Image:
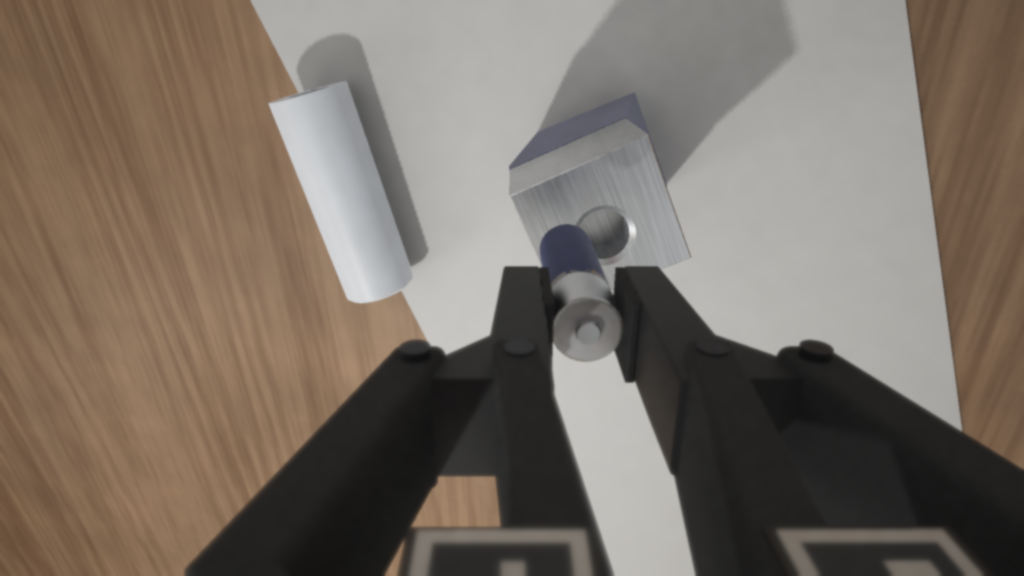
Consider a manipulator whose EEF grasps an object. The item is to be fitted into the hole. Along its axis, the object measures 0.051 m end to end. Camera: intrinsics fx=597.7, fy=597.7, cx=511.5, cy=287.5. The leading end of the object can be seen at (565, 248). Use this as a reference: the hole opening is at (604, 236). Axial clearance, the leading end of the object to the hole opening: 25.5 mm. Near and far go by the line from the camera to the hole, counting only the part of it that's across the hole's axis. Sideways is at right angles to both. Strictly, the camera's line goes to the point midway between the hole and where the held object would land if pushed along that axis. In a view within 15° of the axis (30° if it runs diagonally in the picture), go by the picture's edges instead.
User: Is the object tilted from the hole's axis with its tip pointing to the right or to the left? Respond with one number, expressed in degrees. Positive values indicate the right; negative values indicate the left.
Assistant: 0

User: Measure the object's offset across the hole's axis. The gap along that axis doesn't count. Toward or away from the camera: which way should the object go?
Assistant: Away from the camera

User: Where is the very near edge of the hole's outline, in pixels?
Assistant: (596, 212)

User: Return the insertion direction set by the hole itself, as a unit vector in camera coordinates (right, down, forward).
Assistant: [0.00, -0.38, 0.92]

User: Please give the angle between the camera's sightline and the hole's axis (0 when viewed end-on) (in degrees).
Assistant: 20°

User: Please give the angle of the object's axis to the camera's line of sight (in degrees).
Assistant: 19°

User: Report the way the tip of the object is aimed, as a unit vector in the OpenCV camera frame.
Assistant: [0.00, -0.38, 0.92]

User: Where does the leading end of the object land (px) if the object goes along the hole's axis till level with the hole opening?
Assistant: (559, 222)
